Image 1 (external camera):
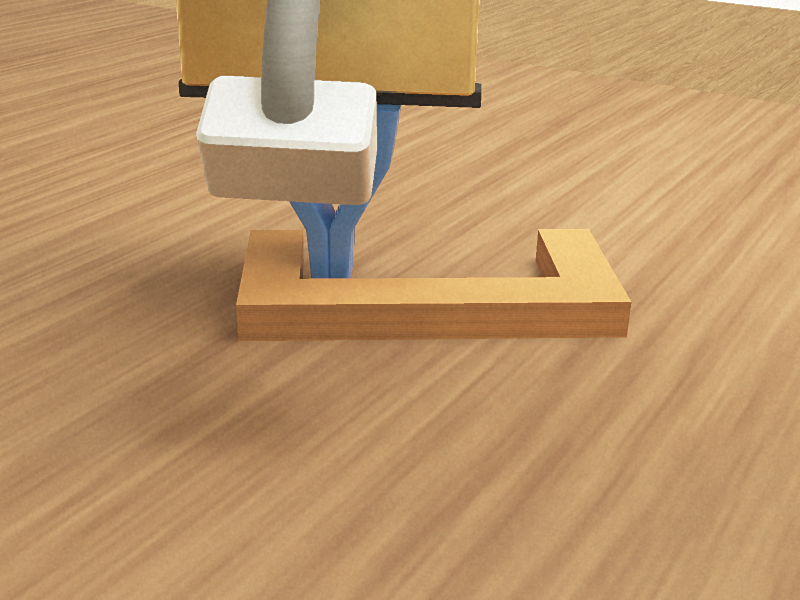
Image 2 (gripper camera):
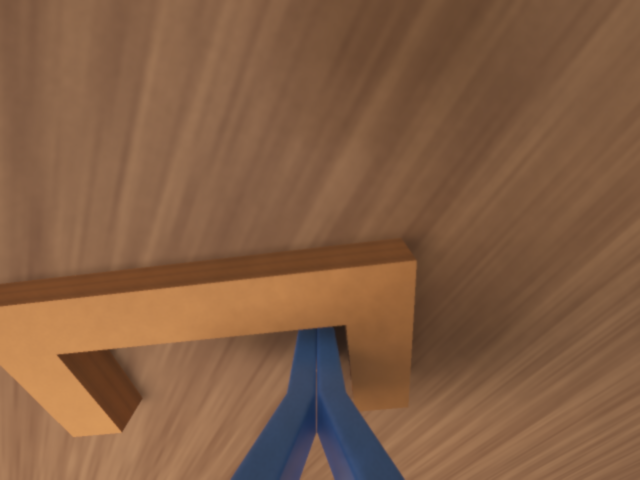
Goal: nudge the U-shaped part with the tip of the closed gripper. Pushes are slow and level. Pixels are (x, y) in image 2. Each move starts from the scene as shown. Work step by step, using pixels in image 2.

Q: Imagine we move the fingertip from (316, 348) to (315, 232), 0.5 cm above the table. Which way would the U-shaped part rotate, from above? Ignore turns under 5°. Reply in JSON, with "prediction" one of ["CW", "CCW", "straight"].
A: Center of mass: (209, 330)
Looking along the push, its line passes 3.7 cm right of the center of mass.
Pushing on the right turns it counterclockwise.
Answer: {"prediction": "CCW"}

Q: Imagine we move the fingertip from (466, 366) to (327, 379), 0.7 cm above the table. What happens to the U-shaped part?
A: Center of mass: (209, 330)
Looking along the push, its line passes 3.3 cm left of the center of mass.
Pushing on the left turns it clockwise.
Answer: It slides, and turns clockwise by about 10° (seen from above).
